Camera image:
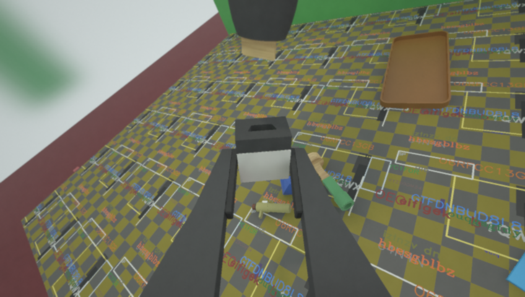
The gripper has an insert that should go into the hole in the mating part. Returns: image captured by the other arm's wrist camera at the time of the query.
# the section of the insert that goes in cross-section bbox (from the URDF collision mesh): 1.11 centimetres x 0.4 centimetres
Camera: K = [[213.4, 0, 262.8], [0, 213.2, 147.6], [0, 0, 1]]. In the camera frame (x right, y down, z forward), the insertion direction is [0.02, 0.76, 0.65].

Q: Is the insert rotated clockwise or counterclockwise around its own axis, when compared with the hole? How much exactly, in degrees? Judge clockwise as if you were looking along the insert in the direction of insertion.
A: Clockwise, 32°
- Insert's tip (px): (260, 55)
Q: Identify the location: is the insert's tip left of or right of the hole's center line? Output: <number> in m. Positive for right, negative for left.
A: 0.0002
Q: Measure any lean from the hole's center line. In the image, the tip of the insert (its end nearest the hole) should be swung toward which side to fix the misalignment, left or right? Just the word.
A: right
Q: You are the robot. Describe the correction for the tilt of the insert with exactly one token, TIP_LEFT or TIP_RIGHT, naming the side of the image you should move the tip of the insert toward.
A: TIP_RIGHT
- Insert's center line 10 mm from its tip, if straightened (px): (259, 18)
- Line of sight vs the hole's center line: 55°
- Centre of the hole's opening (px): (262, 127)
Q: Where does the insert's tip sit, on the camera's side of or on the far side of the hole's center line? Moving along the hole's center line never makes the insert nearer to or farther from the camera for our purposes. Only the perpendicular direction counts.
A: Camera's side
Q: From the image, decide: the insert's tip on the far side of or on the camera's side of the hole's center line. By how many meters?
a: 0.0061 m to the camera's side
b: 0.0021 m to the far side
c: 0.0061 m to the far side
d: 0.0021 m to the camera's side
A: d
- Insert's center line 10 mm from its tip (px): (261, 18)
